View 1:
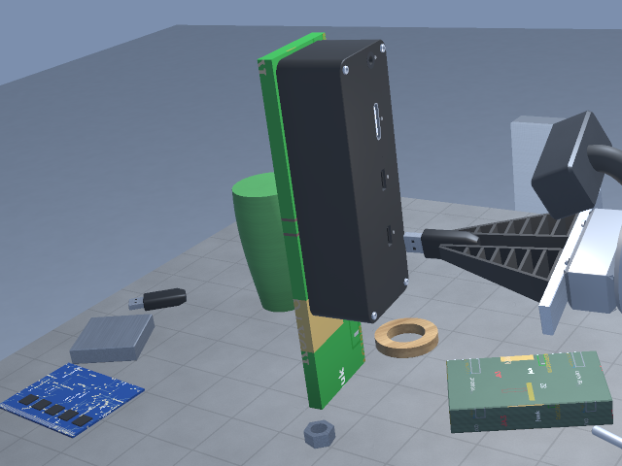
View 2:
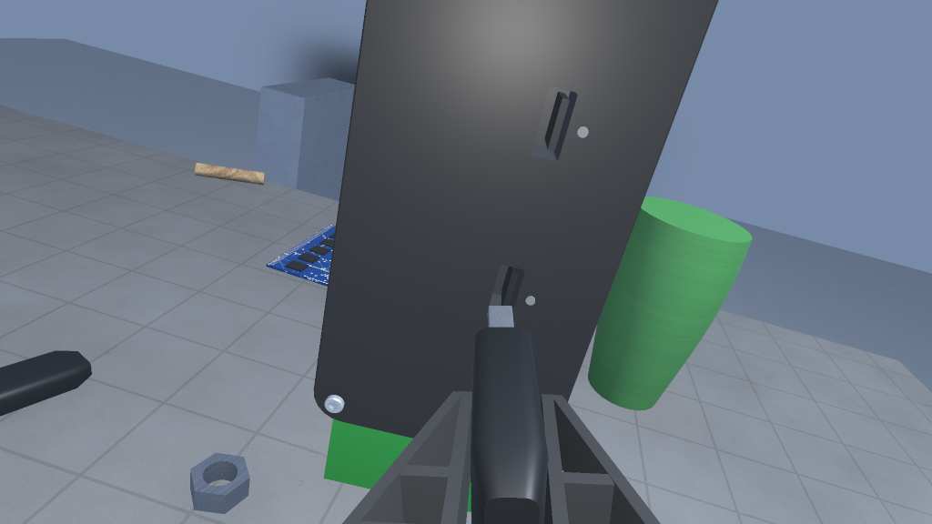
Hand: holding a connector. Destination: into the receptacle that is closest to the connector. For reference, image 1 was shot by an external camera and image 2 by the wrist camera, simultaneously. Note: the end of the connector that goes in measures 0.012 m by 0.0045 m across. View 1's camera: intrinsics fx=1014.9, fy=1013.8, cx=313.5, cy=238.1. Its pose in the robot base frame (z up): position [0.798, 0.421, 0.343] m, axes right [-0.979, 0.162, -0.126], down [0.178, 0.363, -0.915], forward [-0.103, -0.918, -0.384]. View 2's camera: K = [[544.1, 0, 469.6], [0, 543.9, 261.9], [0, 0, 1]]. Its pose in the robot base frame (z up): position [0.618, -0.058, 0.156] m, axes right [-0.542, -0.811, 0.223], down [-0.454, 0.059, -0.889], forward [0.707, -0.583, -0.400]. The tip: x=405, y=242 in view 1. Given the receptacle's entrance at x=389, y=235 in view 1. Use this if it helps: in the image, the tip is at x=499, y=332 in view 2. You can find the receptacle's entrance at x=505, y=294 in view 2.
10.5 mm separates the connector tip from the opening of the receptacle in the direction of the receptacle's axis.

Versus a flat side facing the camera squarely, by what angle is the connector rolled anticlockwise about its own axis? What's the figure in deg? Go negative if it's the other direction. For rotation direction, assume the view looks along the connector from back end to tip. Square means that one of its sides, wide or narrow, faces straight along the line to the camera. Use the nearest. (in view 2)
-3
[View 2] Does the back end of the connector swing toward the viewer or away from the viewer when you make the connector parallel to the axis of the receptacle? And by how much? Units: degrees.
1° toward
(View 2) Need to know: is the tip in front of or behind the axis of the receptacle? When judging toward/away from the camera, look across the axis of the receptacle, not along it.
behind
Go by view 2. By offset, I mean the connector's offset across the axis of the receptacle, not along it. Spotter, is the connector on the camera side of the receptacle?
No
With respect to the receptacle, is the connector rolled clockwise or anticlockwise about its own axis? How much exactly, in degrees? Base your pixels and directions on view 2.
14° anticlockwise
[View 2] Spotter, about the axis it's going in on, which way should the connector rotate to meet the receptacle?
Clockwise
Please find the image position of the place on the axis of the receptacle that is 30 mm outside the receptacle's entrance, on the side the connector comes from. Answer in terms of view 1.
x=436, y=239
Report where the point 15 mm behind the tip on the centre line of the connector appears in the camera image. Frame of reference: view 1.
x=429, y=243
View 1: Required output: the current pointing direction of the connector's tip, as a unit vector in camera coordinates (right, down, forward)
[-0.90, -0.06, 0.44]
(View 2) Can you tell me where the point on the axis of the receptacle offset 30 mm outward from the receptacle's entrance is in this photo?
x=502, y=379
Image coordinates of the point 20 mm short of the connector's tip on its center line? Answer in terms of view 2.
x=503, y=398
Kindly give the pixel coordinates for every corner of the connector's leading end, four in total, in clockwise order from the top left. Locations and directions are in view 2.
x=488, y=304, x=512, y=304, x=510, y=358, x=488, y=358
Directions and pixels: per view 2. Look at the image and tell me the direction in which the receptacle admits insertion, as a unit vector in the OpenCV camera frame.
[0.07, -0.39, 0.92]
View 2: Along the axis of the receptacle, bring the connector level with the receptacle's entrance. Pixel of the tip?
x=500, y=306
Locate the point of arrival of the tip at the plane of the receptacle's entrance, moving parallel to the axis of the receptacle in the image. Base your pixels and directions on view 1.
x=389, y=240
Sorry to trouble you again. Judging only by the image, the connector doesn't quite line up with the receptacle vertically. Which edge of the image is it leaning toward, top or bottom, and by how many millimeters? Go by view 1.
Bottom, 2.9 mm
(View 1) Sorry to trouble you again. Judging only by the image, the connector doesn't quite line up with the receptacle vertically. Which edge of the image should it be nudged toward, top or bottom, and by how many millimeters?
Top, 2.9 mm
